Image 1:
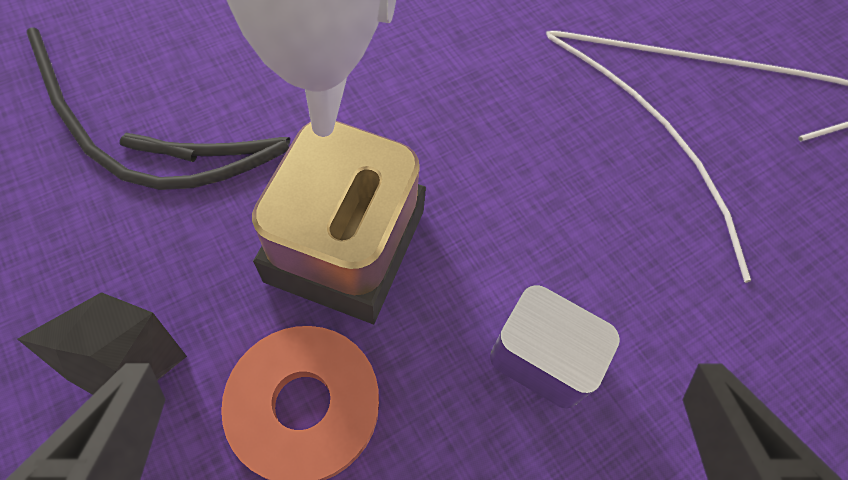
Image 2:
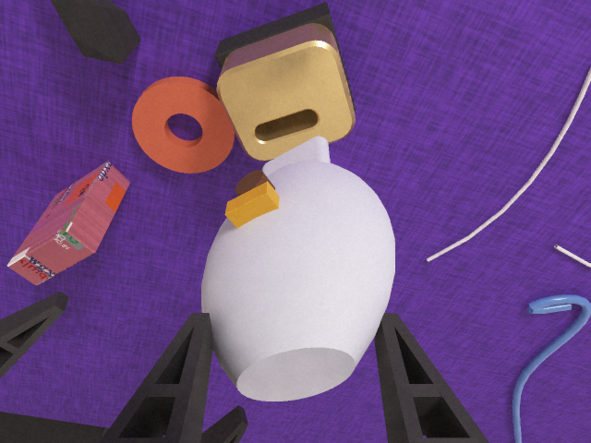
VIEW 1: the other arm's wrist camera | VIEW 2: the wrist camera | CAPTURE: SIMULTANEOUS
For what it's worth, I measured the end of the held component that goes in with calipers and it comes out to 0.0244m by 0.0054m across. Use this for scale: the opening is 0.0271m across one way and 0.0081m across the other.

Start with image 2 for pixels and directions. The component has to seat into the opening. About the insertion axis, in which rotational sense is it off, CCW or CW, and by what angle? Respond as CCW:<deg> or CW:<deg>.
CCW:13
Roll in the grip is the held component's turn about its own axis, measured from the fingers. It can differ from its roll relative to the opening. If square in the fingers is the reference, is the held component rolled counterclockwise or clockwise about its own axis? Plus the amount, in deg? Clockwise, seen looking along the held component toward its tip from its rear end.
counterclockwise, 31°
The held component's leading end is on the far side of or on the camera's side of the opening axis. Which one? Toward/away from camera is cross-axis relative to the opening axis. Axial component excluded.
camera's side
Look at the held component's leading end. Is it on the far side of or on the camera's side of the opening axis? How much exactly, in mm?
camera's side, 9.3 mm
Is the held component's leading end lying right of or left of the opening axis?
right
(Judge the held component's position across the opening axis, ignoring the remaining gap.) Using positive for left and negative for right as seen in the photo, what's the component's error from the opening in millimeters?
-3.2 mm
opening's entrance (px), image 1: [355, 202]
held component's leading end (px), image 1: [330, 101]
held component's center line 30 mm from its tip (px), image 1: [319, 11]
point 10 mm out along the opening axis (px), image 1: [353, 185]
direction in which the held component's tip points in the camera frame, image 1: [-0.05, 0.45, 0.89]
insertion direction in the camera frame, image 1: [-0.05, 0.45, 0.89]
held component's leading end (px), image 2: [294, 155]
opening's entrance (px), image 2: [285, 126]
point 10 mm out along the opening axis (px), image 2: [285, 138]
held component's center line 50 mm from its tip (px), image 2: [294, 263]
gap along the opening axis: 37.9 mm
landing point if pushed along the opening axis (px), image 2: [294, 105]
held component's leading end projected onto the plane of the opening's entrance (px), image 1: [341, 179]
